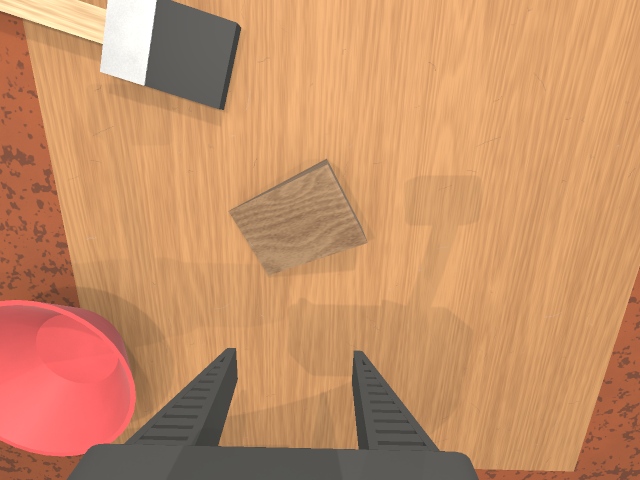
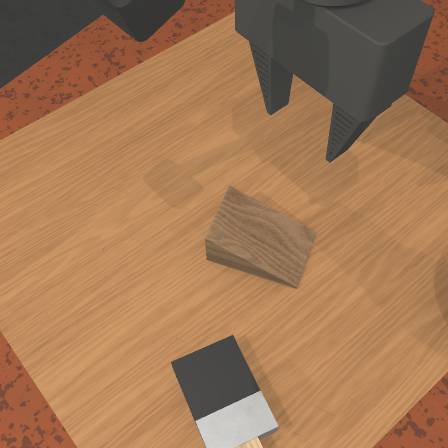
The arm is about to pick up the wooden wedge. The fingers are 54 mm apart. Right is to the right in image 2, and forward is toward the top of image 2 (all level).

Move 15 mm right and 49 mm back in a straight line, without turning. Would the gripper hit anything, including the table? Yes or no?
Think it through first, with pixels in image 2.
Path of the gripper's tip: (306, 130) to (335, 186)
Height above the table: 103 mm to 103 mm
Nothing is in the way.
Answer: No
